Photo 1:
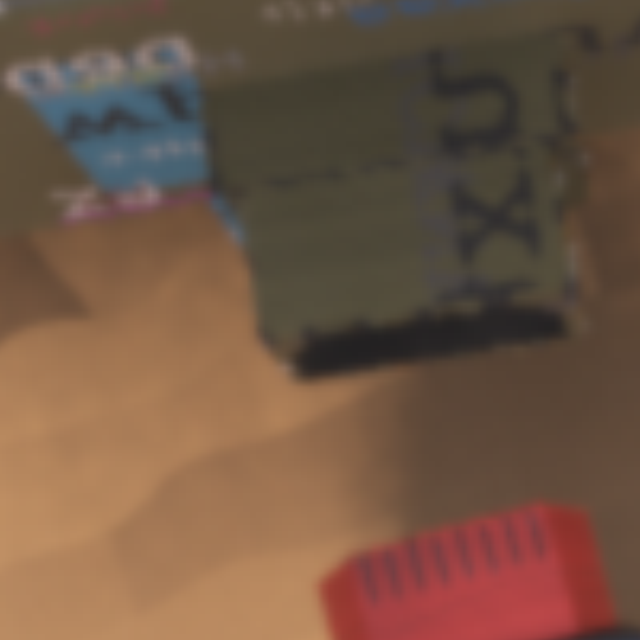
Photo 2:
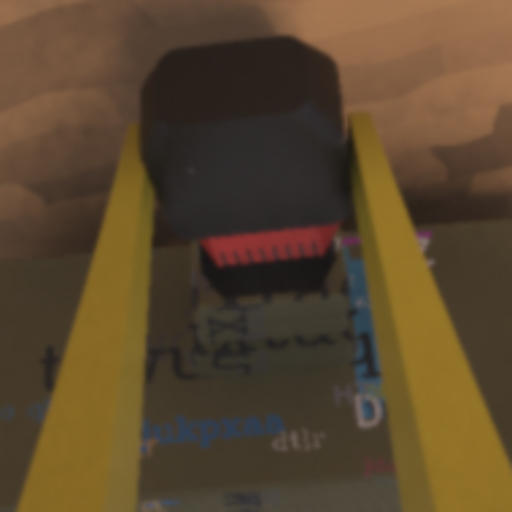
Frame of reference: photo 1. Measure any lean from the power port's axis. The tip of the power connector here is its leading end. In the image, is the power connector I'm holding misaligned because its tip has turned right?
No
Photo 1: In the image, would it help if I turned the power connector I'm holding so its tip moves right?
Yes
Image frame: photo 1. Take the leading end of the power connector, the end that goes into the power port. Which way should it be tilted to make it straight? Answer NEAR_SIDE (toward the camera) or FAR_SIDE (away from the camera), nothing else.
NEAR_SIDE
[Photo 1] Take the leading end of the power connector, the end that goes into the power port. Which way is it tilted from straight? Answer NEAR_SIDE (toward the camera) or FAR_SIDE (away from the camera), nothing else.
FAR_SIDE
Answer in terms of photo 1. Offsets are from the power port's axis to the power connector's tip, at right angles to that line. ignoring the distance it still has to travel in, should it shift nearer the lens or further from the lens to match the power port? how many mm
further from the lens, 4.7 mm
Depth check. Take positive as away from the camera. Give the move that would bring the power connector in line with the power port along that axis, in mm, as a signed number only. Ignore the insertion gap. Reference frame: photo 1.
+4.7
